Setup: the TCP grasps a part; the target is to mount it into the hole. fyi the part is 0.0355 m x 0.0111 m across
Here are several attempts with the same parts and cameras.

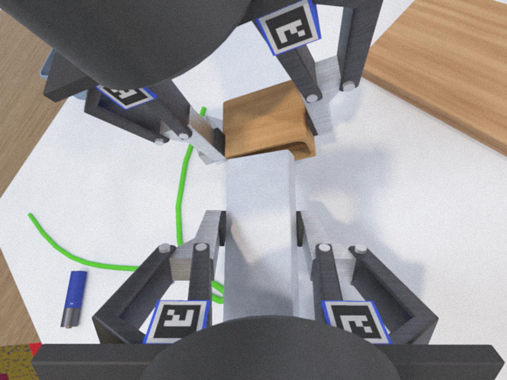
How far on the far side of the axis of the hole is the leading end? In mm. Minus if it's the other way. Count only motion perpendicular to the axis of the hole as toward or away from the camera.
-2.7
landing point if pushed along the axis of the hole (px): (260, 155)
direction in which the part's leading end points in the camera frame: [0.00, -0.96, 0.27]

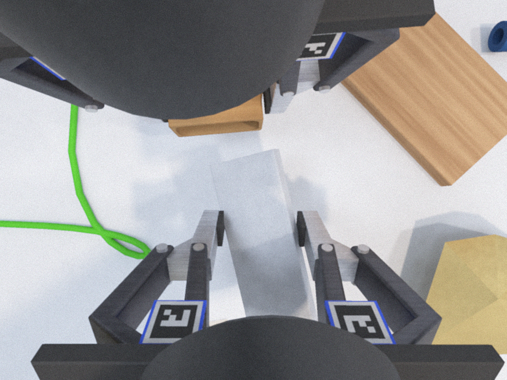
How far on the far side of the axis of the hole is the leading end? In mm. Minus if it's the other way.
-4.0
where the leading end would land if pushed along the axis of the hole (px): (240, 124)
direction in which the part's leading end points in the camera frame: [-0.23, -0.97, -0.05]

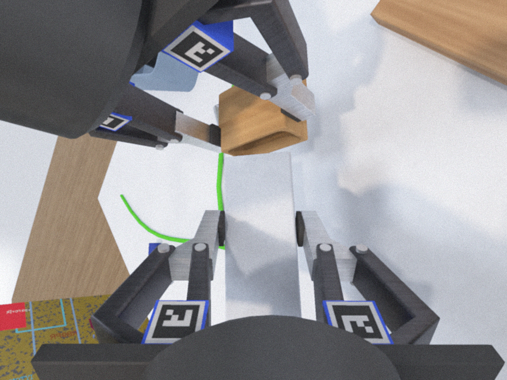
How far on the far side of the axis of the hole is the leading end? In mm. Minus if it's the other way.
-4.0
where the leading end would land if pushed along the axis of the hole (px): (257, 143)
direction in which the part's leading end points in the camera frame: [-0.03, -0.97, 0.25]

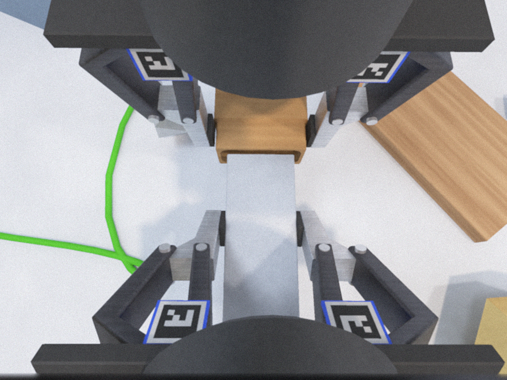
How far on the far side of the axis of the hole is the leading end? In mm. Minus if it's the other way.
0.0
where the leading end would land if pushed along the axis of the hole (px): (260, 156)
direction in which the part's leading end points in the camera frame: [0.00, -0.96, 0.27]

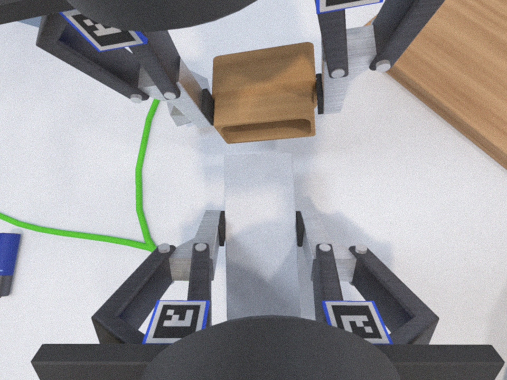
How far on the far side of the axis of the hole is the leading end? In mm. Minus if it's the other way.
16.4
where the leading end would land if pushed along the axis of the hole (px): (258, 144)
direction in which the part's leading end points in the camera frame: [-0.03, -0.99, 0.16]

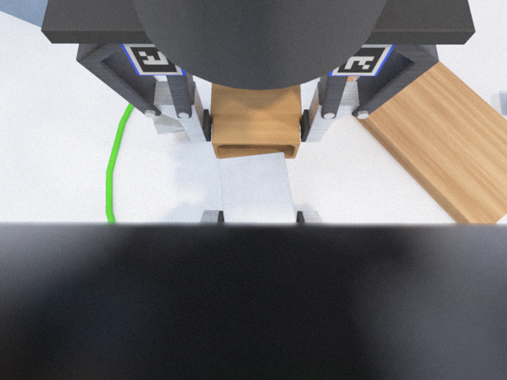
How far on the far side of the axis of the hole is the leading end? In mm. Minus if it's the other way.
0.1
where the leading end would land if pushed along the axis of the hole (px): (251, 151)
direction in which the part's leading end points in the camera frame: [-0.13, -0.93, 0.34]

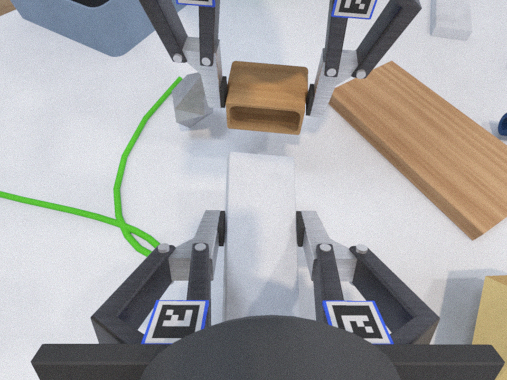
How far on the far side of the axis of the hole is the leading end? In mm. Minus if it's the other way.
-4.1
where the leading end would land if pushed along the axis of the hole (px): (265, 115)
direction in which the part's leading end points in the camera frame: [0.00, -0.96, 0.27]

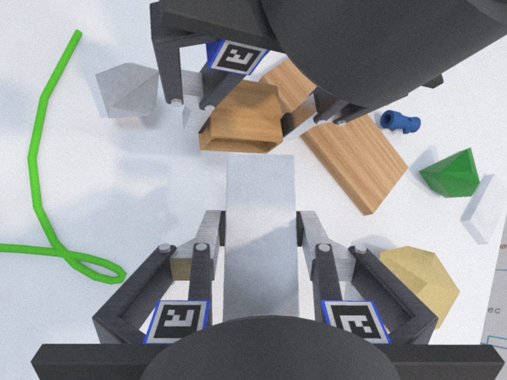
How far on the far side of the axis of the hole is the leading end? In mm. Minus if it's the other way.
-15.1
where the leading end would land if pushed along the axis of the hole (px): (257, 134)
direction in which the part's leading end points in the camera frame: [0.00, -0.96, 0.27]
